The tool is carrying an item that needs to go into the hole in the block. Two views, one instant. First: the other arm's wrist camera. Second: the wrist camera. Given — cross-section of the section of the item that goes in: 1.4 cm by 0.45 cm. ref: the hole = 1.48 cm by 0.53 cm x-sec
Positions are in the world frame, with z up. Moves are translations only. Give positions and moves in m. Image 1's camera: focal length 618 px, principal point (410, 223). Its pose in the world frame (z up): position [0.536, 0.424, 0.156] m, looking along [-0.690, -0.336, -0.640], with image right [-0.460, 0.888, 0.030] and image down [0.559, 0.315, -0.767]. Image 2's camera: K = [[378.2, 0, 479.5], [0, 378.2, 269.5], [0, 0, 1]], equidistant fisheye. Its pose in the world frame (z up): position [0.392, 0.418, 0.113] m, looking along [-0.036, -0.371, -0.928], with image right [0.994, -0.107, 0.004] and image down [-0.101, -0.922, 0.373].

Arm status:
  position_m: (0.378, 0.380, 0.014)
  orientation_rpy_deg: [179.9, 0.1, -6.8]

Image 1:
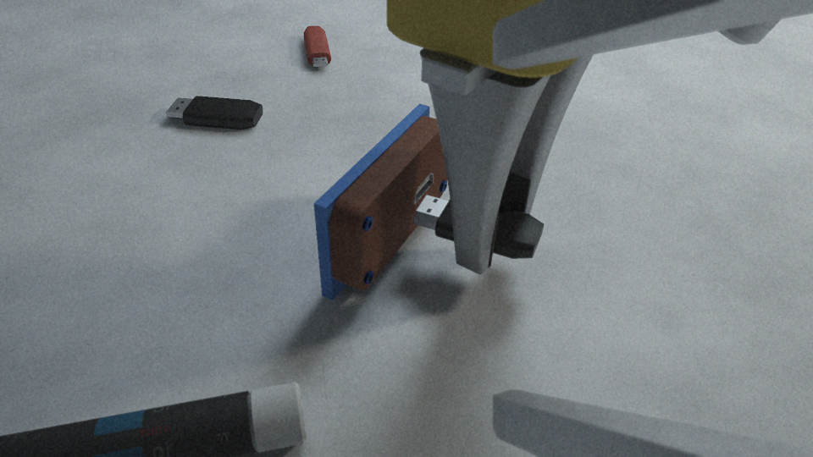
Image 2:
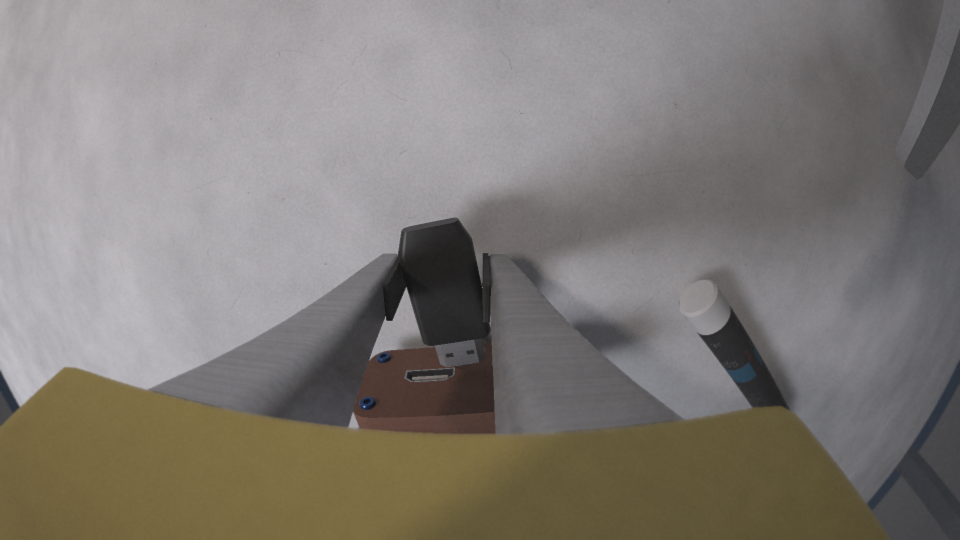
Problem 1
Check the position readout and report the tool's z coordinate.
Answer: 0.014
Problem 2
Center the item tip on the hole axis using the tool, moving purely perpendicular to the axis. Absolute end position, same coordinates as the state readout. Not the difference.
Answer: (0.367, 0.380, 0.015)
